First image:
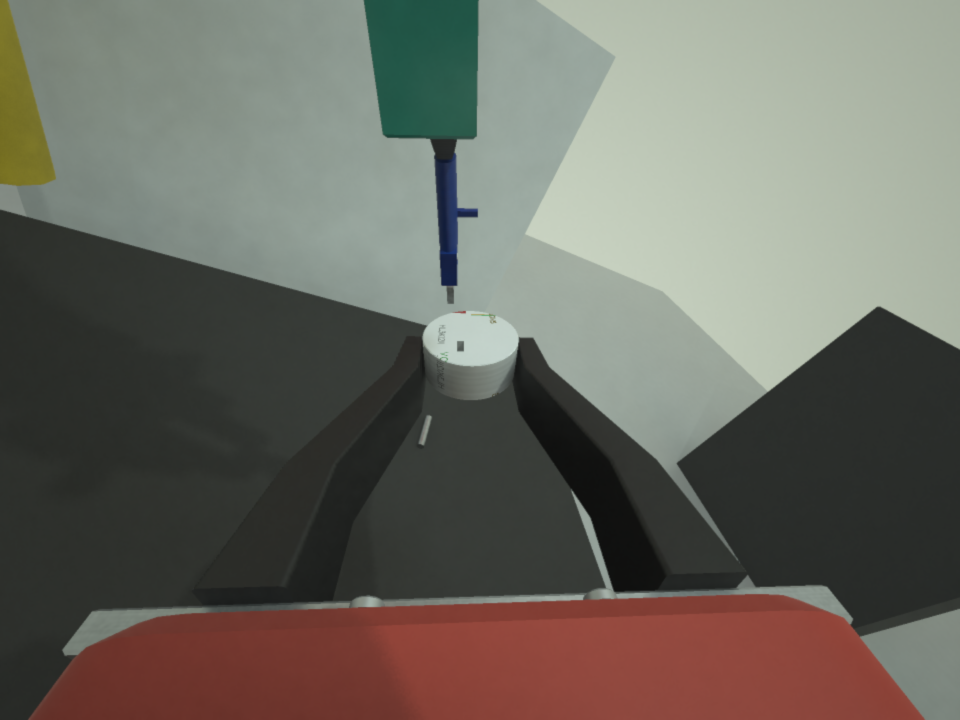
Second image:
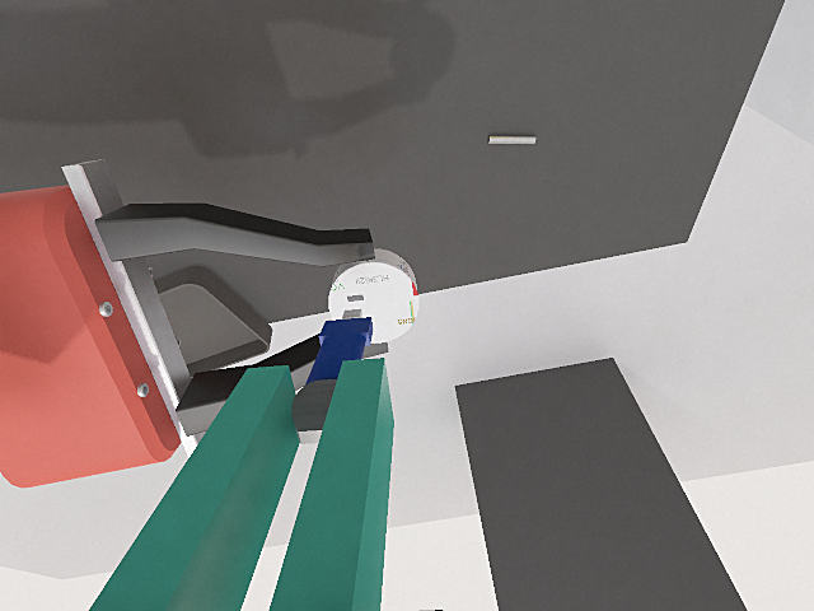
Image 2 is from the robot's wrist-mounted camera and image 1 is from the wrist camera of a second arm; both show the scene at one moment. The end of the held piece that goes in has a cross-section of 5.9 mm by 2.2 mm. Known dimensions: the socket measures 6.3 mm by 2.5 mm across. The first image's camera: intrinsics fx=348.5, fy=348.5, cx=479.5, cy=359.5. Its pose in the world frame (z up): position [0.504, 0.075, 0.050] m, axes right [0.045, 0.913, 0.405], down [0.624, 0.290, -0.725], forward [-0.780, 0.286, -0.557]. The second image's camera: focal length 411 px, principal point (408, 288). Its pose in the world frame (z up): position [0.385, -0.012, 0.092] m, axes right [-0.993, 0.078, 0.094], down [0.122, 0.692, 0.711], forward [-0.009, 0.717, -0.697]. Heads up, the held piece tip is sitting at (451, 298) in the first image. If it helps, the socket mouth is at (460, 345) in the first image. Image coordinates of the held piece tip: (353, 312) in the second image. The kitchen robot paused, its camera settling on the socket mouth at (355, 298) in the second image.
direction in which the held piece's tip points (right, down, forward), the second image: [0.02, -0.40, 0.92]

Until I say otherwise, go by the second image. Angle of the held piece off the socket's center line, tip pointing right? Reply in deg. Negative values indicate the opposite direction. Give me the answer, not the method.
5

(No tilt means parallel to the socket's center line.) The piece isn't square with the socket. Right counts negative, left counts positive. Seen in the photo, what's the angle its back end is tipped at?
5°
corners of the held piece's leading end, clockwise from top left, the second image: (344, 310), (361, 308), (362, 314), (345, 315)

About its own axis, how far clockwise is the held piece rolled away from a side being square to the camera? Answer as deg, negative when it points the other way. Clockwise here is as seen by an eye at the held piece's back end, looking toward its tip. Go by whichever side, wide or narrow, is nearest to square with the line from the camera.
-24
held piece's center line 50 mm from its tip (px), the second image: (322, 410)
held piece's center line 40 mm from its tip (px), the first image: (445, 159)
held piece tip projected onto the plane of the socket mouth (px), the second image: (356, 290)
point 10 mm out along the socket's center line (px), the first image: (460, 321)
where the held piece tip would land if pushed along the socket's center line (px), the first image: (451, 344)

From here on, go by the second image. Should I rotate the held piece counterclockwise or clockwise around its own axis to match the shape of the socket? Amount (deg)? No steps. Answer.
0 deg

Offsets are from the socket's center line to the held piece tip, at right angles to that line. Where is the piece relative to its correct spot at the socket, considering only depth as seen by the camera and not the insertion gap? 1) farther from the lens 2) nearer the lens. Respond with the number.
2

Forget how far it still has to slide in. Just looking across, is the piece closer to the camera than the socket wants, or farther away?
closer
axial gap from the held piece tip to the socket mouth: 0.0181 m
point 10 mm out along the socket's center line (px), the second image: (353, 310)
